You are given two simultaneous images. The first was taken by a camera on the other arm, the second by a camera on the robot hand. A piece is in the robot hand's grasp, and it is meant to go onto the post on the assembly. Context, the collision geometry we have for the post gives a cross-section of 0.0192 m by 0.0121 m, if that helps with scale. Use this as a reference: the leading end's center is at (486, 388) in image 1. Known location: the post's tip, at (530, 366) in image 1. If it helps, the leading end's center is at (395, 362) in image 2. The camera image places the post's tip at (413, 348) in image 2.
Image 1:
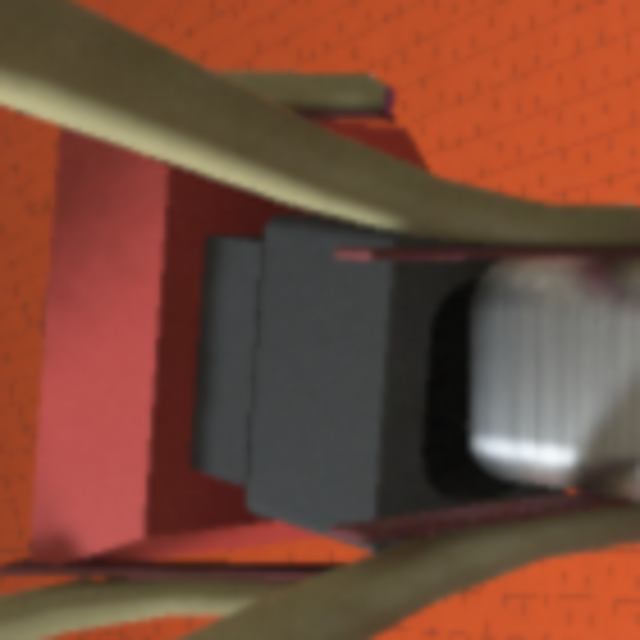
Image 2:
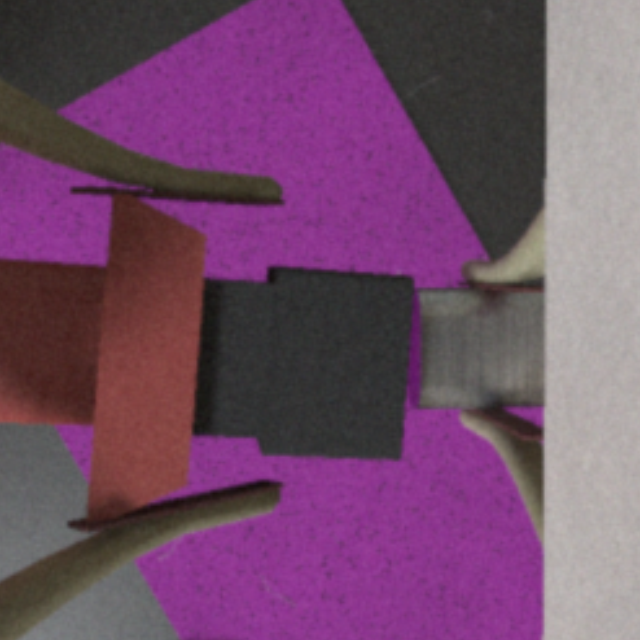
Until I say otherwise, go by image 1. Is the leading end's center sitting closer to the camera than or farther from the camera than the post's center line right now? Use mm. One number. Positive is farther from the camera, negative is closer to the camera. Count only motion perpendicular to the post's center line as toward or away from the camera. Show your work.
Image 1: leading end at (486, 388), post at (530, 366)
Image 2: leading end at (395, 362), post at (413, 348)
Let g be the gap along the axis, d the offset away from image 1's camera, and s the offset downward in image 1
s ≈ 2.3 mm
In image 1 it looks 3.5 mm out along the axis: 0.59 g - 0.81 d + 0.01 s = 3.5
In image 2 it looks 2.9 mm out along the axis: 0.98 g + 0.18 d - 0.01 s = 2.9
Solving: g = 3.3 mm, d = -1.9 mm
Answer: -1.9

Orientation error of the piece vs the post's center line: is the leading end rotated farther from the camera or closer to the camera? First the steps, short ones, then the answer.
Leading end at (486, 388)
50 mm back along its center line: (197, 325)
If it were straight, that would be at (210, 358)
The difference has a component of 18.7 px closer to the camera
At about 9.22 px/mm, that's 18.7 / 9.22 = 2.0 mm
Its back end leans asin(2.0 / 50) = 2° that way, so its leading end points farther from the camera
Answer: farther

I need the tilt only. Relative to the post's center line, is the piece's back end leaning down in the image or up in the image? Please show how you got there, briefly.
Leading end at (486, 388)
50 mm back along its center line: (197, 325)
If it were straight, that would be at (210, 358)
The difference has a component of 31.8 px up in the image
At about 9.59 px/mm, that's 31.8 / 9.59 = 3.3 mm
Its back end leans asin(3.3 / 50) = 4° that way, so its leading end points down in the image
Answer: up

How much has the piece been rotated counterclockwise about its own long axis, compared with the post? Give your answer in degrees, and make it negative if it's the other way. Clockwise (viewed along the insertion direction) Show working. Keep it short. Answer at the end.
Across its leading end, its midline runs from (475, 544) to (497, 232)
Matched to the post, that would run from (476, 544) to (495, 232)
So it's rolled about 1° counterclockwise
Answer: 1
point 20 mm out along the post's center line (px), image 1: (403, 354)
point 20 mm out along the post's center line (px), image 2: (287, 349)
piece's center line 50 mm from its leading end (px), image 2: (60, 343)
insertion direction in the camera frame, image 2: [0.99, 0.01, 0.16]
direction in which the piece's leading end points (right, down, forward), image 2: [0.98, 0.08, 0.19]
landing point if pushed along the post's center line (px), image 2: (416, 362)
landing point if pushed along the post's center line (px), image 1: (508, 391)
